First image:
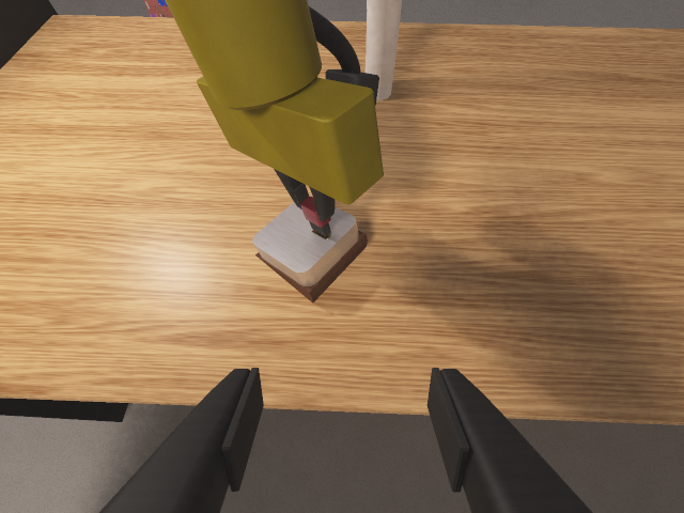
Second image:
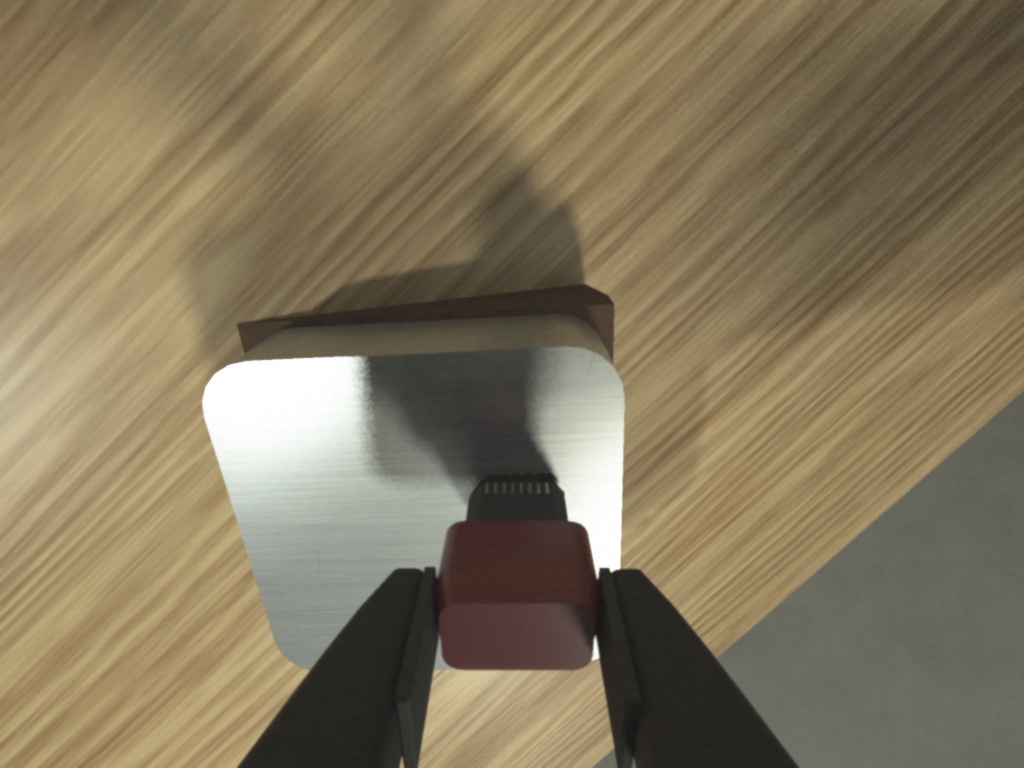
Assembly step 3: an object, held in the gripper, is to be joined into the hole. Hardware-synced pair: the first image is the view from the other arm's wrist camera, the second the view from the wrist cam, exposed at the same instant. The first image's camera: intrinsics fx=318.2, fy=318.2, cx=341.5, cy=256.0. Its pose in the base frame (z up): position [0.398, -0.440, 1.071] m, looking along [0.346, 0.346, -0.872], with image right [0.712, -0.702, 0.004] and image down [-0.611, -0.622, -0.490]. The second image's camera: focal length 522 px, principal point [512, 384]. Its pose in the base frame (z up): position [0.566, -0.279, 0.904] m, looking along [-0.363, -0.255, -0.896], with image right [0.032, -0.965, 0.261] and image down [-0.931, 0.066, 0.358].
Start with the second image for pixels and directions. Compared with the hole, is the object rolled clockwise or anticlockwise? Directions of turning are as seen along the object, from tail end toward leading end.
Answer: Clockwise
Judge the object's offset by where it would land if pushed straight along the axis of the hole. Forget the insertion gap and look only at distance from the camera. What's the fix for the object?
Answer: Move it away from the camera.
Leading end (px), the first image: [322, 229]
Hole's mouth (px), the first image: [322, 232]
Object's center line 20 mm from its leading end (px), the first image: [316, 214]
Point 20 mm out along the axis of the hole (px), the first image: [316, 217]
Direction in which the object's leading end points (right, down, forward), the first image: [0.20, 0.62, 0.76]
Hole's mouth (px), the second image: [517, 498]
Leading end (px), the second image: [517, 502]
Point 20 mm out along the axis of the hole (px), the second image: [517, 567]
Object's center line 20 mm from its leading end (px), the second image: [517, 574]
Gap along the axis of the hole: 2.6 mm
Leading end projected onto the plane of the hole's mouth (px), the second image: [517, 495]
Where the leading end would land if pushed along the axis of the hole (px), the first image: [322, 231]
